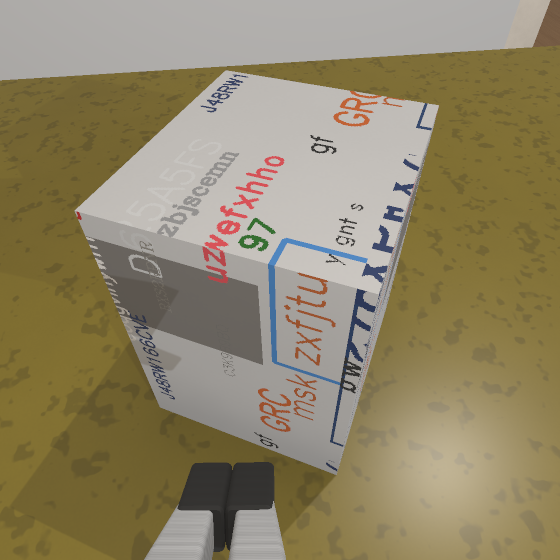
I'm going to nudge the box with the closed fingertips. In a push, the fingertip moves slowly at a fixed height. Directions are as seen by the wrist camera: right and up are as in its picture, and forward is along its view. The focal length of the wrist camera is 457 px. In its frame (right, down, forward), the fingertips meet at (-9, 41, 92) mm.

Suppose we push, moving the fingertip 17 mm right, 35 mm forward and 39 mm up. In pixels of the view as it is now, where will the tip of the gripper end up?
(306, 285)

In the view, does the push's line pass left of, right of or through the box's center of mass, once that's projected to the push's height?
Right of it

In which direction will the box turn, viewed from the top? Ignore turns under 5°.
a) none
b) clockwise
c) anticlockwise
c

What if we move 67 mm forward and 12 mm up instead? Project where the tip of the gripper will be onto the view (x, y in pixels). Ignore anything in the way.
(252, 362)

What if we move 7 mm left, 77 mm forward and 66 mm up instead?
(235, 211)

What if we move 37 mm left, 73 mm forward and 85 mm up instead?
(152, 157)

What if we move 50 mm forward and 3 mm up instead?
(249, 401)

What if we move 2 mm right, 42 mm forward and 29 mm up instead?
(254, 320)
